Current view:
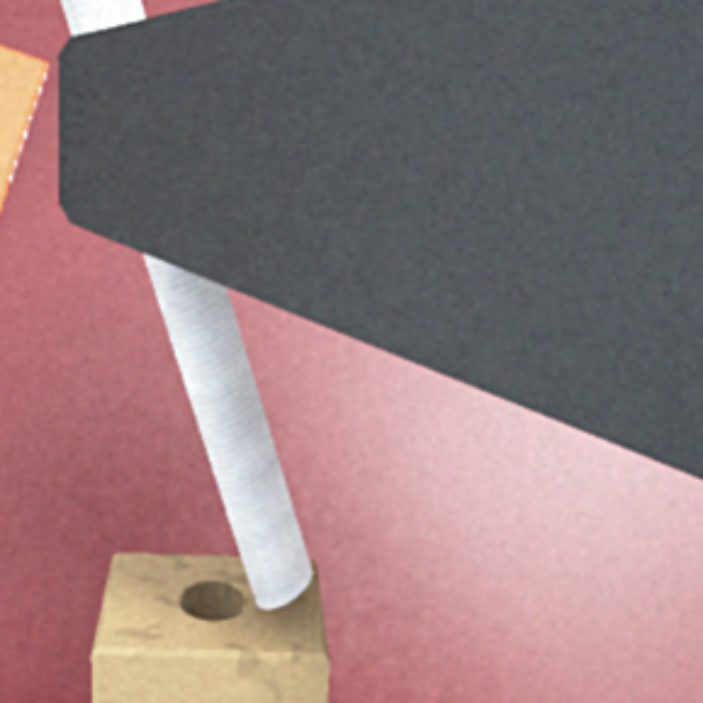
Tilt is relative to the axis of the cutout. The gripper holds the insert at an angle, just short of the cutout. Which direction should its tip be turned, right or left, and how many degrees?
Left, 19 degrees
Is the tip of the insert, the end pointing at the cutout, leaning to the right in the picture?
Yes
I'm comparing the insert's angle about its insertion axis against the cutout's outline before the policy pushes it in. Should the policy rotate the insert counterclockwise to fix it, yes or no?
Yes.
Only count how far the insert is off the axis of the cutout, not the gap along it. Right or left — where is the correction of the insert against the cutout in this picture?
Left
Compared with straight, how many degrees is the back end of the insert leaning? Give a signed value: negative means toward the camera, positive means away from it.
-2°
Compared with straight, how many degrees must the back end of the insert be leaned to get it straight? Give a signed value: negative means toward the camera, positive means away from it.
+2°
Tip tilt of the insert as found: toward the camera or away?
As found, the tip is tilted 2° away from the camera.
